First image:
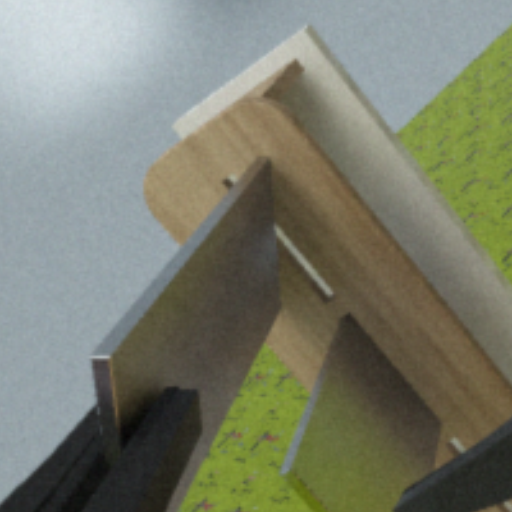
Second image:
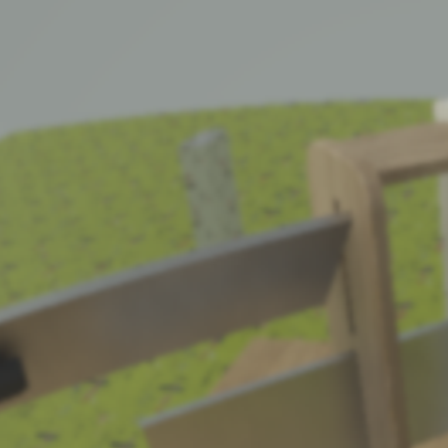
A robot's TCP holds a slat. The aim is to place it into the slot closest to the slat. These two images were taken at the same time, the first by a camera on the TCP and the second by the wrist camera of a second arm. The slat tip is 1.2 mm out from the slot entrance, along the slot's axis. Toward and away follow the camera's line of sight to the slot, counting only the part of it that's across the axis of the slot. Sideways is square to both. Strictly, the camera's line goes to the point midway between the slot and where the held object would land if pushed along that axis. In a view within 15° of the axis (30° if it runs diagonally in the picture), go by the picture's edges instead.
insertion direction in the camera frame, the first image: [0.04, -0.38, 0.92]
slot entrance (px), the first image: [280, 240]

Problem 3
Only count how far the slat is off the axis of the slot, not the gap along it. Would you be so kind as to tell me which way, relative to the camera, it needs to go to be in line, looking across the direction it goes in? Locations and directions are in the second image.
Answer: Away from the camera

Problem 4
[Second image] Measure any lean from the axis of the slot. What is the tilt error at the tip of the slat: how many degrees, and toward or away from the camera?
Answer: 5° away from the camera

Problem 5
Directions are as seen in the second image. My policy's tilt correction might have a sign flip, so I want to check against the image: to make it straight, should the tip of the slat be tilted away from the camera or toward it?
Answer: The tip should be tilted toward the camera.

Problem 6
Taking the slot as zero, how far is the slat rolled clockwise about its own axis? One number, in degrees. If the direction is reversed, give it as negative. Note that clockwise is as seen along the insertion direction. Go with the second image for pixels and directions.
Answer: 35

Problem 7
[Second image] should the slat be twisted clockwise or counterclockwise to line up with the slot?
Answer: counterclockwise
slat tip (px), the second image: [337, 260]
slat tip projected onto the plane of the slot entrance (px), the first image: [271, 231]

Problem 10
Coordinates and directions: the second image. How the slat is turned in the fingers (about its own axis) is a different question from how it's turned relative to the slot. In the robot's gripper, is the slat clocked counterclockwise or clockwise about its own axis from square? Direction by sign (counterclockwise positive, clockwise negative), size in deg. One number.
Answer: 0
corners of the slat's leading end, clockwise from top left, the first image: [257, 156], [270, 156], [281, 308], [269, 308]
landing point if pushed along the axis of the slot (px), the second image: [343, 259]
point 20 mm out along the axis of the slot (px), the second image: [247, 297]
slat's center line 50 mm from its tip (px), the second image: [85, 336]
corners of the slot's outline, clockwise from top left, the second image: [333, 197], [338, 201], [355, 337], [350, 332]
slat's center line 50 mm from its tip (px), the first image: [188, 361]
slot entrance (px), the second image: [344, 269]
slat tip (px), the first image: [270, 234]
